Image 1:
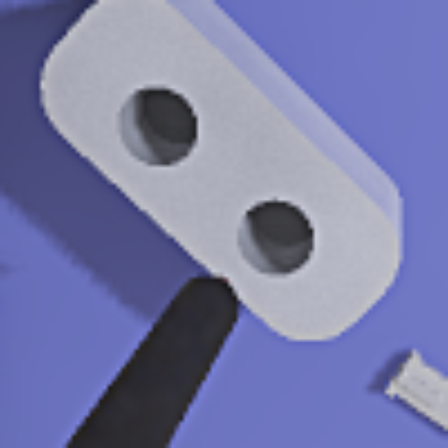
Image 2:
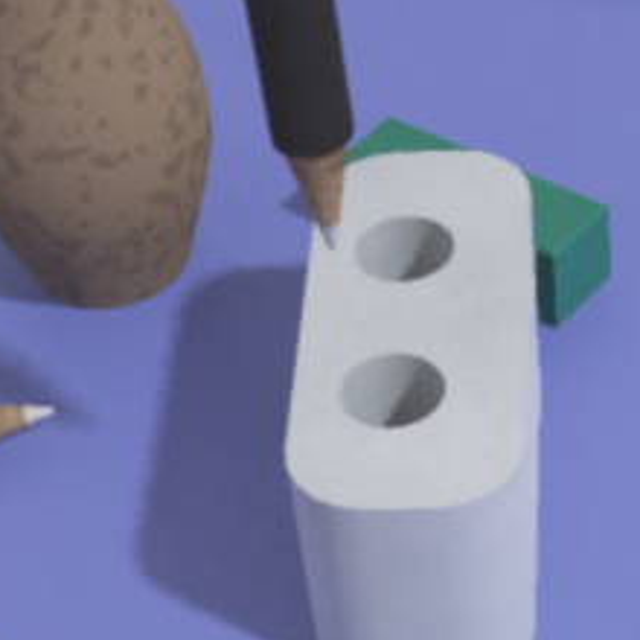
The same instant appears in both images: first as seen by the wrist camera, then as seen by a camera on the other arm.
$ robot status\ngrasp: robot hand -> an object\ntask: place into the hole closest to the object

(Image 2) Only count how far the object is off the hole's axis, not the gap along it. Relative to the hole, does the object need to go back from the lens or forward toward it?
Forward toward the lens, 4 mm.

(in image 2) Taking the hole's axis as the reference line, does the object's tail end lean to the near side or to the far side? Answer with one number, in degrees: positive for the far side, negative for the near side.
+2

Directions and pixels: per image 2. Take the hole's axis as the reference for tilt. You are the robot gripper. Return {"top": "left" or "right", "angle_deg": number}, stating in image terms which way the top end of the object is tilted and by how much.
{"top": "left", "angle_deg": 2}

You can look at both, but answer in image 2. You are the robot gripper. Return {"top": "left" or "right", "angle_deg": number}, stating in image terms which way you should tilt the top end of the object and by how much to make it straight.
{"top": "right", "angle_deg": 2}
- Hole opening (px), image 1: (275, 238)
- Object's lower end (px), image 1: (226, 277)
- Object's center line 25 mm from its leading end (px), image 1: (200, 319)
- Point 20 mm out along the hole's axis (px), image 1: (265, 264)
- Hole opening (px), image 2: (392, 390)
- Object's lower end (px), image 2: (332, 248)
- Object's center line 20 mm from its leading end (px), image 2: (309, 117)
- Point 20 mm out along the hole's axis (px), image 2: (378, 276)
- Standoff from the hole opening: 22 mm
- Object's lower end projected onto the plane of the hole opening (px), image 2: (350, 374)
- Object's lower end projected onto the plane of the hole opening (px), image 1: (241, 247)

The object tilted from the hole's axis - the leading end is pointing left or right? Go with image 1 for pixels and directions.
Right

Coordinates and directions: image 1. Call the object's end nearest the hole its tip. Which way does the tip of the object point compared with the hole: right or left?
Right
